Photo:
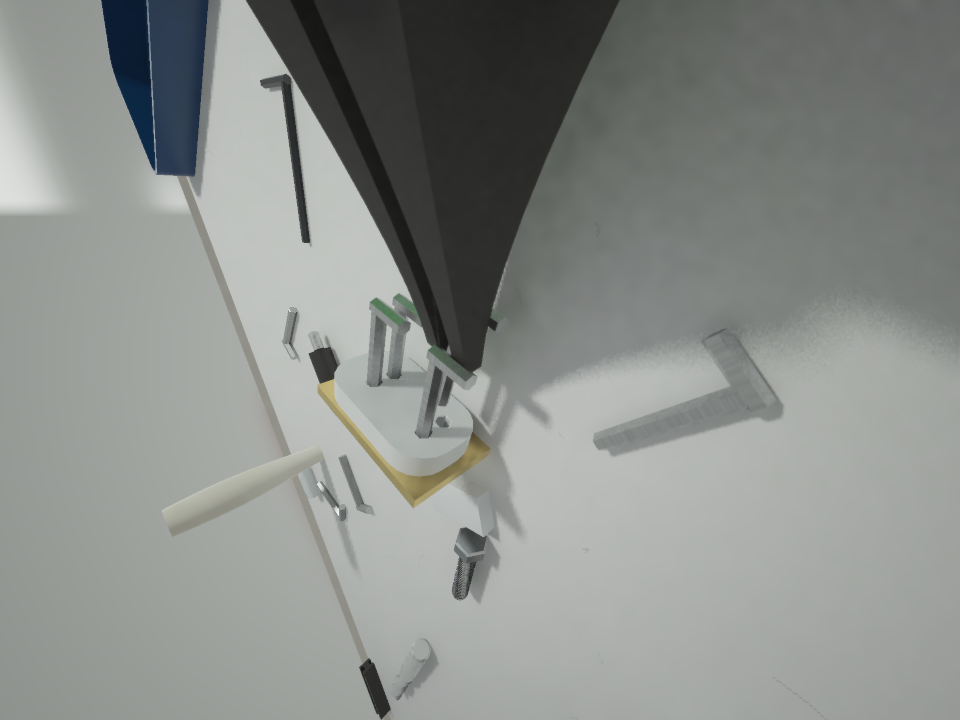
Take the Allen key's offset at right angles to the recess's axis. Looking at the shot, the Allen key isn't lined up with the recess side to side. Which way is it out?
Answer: Left
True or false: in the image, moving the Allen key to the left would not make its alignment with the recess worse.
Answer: False
